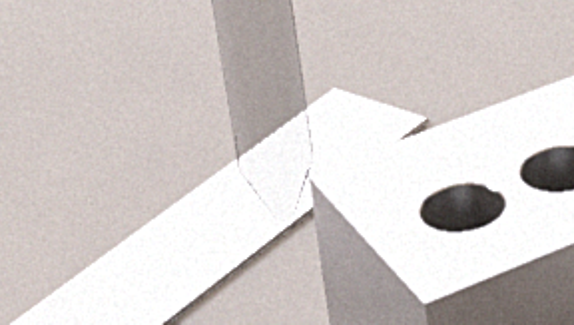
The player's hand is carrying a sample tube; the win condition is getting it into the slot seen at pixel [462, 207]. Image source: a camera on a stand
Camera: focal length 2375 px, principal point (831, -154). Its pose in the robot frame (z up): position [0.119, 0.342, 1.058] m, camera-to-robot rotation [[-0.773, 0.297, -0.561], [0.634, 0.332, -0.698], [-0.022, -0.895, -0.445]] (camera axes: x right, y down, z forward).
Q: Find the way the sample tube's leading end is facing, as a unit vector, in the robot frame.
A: [0.00, 0.00, -1.00]

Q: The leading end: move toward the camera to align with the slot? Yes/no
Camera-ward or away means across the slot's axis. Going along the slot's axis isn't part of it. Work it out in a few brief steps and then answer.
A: Leading end at (284, 217), slot at (462, 207)
Gap along the axis ≈ 10.1 mm
Pushed straight in, it lands at (294, 283)
Its miss has a component of 49.6 px toward the camera
Scale that way ≈ 4.52 px/mm
Offset = 49.6 / 4.52 = 11.0 mm
=> no

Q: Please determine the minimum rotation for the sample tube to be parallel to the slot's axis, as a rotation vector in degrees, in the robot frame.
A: [0, 0, 0]

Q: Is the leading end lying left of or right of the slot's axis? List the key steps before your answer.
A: Leading end at (284, 217), slot at (462, 207)
Gap along the axis ≈ 10.1 mm
Pushed straight in, it lands at (294, 283)
Its miss has a component of 176.6 px left
Scale that way ≈ 7.99 px/mm
Offset = 176.6 / 7.99 = 22.1 mm
=> left

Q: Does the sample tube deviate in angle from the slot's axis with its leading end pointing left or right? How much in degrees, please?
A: 0°

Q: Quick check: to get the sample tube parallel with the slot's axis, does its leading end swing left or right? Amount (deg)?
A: 0°

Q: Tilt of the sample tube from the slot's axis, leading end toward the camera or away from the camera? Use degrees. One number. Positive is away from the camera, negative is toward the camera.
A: 0

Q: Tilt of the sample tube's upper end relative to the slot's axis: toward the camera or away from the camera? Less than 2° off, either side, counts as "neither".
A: neither

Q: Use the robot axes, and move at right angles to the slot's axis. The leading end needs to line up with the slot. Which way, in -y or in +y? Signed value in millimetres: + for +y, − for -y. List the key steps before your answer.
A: Move right ≈ 22.1 mm, along [-0.90, 0.43, 0.00]
Move away from the camera ≈ 11.0 mm, along [-0.43, -0.90, 0.00]
y: 22.1 × 0.43 + 11.0 × -0.9 = -0.4 mm
=> -0.4

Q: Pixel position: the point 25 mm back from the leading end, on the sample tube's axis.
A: (258, 42)

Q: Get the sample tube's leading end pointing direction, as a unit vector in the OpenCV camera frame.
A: [0.02, 0.90, 0.44]
